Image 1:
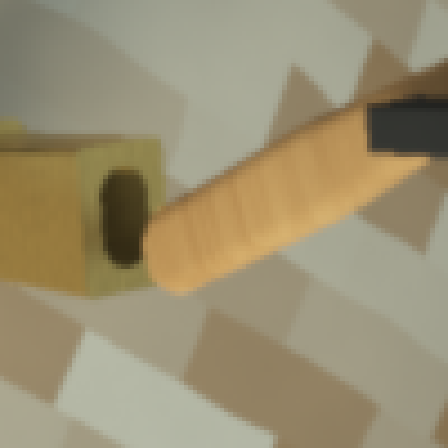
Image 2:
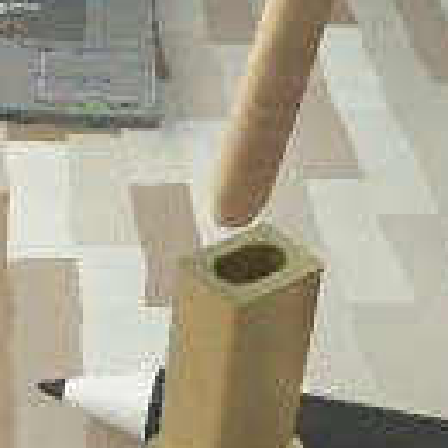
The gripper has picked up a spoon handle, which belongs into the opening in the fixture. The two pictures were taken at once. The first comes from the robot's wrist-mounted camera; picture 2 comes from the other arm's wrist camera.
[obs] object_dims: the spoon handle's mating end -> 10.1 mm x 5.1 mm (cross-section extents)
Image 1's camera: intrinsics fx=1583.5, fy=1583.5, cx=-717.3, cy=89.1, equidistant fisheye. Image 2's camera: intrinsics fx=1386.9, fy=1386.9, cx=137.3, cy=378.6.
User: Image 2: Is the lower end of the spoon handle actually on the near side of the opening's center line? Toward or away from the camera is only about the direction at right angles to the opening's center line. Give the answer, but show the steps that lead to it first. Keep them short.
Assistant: Image 2: leading end at (229, 223), opening at (250, 263)
Image 1: leading end at (157, 258), opening at (125, 217)
Let g be the gap along the axis, d the offset away from image 2's camera, and s the offset to the right in image 2
s ≈ -3.6 mm
In image 2 it looks 5.0 mm out along the axis: 0.81 g + 0.58 d + 0.01 s = 5.0
In image 1 it looks 4.4 mm out along the axis: 0.57 g - 0.69 d + 0.44 s = 4.4
Solving: g = 7.8 mm, d = -2.2 mm
=> yes
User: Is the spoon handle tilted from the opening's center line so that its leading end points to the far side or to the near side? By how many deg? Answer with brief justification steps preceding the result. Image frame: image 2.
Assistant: If it were straight, the spoon handle would be seen about 56° from end-on
It's seen about 73° from end-on
Its tail end leans 73 - 56 = 17° to the far side, so its leading end points to the near side
=> 17° to the near side
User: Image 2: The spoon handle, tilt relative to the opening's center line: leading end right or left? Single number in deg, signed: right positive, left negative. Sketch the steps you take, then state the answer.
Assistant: Leading end at (229, 223)
20 mm back along its center line: (274, 84)
If it were straight, that would be at (246, 94)
The difference has a component of 26.7 px right
At about 7.73 px/mm, that's 26.7 / 7.73 = 3.5 mm
Its tail end leans asin(3.5 / 20) = 10° that way, so its leading end points left
=> -10
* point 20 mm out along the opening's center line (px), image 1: (224, 228)
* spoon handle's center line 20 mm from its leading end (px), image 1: (243, 214)
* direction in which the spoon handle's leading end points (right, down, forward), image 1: [0.04, 0.32, 0.95]
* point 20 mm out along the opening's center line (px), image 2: (268, 141)
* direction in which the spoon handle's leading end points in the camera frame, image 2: [-0.27, 0.87, 0.41]
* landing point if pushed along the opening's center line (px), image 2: (224, 269)
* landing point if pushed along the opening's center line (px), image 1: (120, 253)
